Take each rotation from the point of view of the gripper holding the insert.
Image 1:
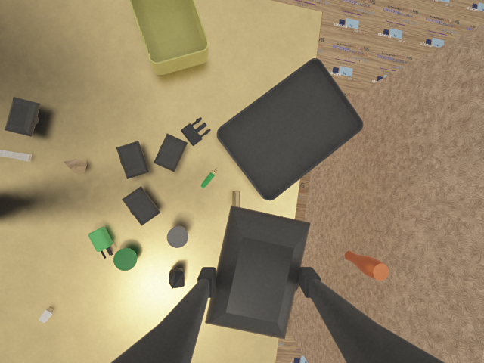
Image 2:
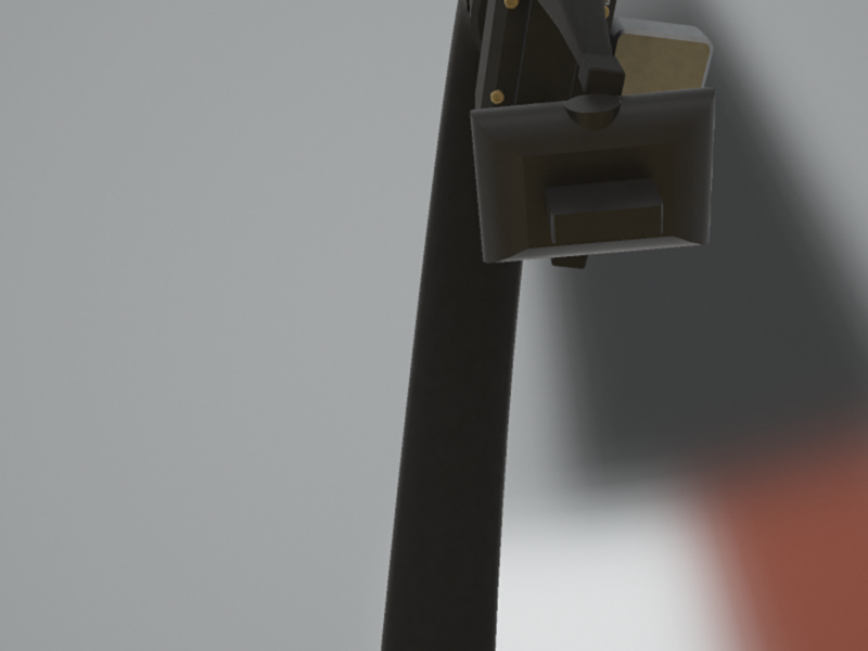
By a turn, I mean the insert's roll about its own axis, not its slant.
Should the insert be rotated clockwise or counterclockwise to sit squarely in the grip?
Counterclockwise
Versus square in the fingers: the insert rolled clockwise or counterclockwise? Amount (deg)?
Clockwise, 12.5°
